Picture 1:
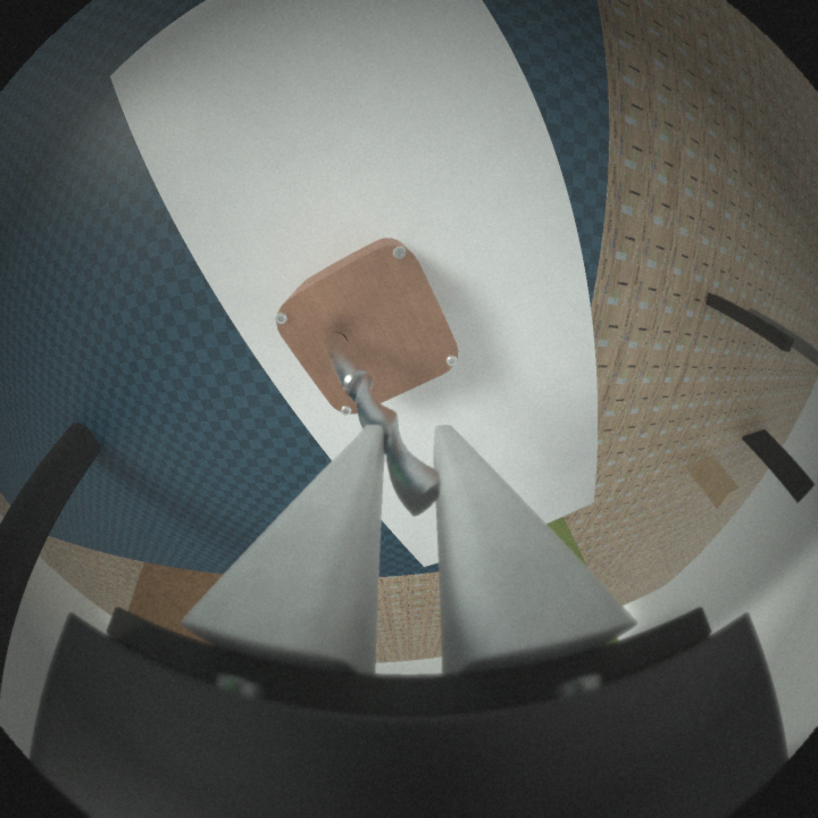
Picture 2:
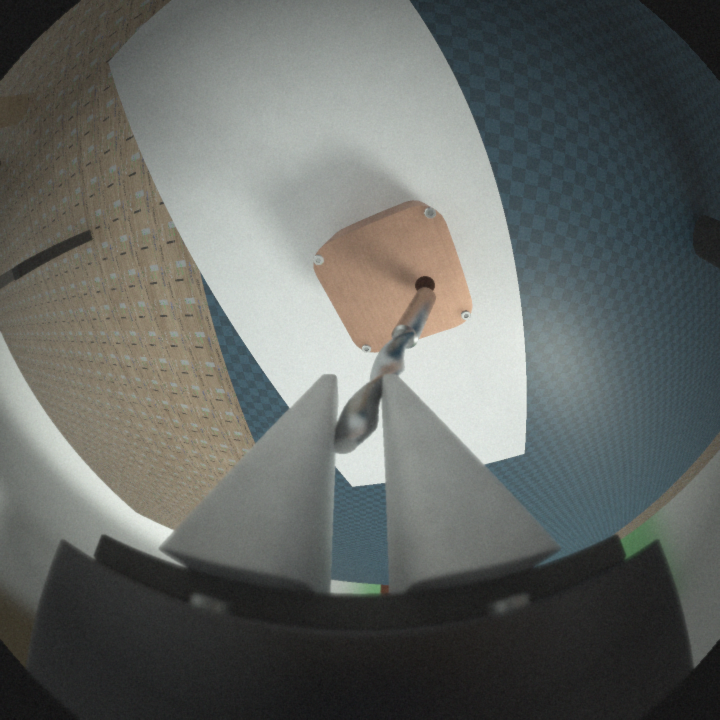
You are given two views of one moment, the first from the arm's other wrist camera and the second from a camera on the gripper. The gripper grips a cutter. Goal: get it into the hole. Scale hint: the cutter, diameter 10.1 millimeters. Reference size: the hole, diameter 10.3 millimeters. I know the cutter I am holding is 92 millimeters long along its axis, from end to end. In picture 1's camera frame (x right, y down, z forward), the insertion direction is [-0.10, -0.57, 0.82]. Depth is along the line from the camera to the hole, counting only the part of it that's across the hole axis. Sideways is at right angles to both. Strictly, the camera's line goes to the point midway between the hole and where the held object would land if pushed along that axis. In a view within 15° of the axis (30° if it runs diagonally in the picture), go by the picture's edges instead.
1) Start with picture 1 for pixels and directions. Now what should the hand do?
Swing the cutter's back end 15.5° left and 7.0° to the far side, pivoting on its leading end. Shift the cutter 1 mm right and 3 mm to the far side. Then slide it straight in.
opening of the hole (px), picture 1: (336, 342)
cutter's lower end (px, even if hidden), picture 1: (334, 343)
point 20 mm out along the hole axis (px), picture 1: (332, 362)
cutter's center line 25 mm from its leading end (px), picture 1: (347, 365)
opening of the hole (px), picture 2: (425, 285)
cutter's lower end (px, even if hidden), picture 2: (426, 296)
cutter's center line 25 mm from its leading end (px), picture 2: (414, 318)
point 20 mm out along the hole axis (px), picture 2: (429, 301)
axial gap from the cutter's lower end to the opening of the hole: 7 mm
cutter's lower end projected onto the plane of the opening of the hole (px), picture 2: (424, 290)
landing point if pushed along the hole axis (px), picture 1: (336, 336)
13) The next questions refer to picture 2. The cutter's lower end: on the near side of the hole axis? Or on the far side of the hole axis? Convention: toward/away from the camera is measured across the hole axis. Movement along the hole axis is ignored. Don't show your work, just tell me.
far side
